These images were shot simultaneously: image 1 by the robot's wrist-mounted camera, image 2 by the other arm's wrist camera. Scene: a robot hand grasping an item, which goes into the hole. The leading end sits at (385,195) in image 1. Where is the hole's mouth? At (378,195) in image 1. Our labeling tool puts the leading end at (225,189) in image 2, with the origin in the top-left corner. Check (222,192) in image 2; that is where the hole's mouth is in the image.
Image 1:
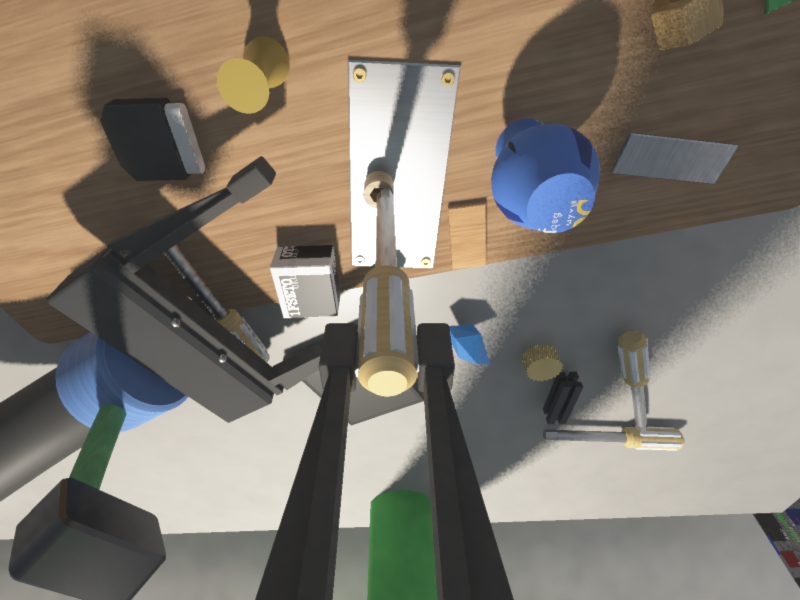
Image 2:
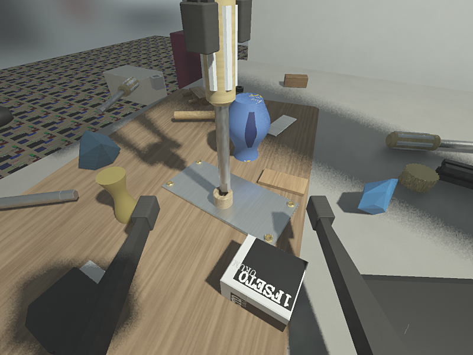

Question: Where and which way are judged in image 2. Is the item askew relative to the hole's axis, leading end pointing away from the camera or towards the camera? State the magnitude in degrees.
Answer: 1° towards

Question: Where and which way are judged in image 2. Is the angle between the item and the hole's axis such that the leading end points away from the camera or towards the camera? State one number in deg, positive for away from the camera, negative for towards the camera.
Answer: -1

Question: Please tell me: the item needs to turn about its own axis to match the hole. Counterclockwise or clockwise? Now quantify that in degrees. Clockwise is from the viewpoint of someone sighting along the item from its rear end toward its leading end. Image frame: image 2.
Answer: 3° clockwise

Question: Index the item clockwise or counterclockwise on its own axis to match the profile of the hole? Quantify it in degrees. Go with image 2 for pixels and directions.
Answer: 3° clockwise

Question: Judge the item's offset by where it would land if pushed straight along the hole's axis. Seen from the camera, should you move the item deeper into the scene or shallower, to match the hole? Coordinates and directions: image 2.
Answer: Shallower

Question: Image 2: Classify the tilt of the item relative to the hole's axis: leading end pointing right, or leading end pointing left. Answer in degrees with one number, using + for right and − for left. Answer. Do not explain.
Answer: 0
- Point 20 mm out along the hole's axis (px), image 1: (377,214)
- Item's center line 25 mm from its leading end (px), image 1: (385,219)
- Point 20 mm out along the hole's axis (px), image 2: (221,173)
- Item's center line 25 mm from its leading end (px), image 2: (224,164)
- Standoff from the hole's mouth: 0.6 mm
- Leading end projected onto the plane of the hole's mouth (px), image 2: (225,189)
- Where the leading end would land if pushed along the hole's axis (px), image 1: (385,195)

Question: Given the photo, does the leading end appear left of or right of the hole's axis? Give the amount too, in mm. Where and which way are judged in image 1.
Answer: 3.5 mm right
